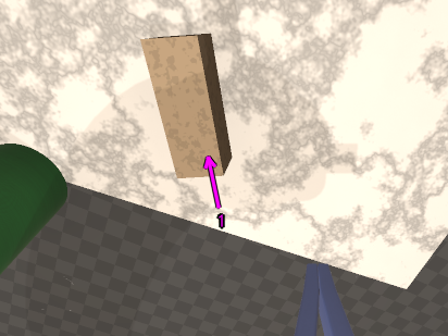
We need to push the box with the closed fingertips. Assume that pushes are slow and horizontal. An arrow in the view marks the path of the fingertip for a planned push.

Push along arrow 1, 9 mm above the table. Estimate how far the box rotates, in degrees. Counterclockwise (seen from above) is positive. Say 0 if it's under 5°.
0
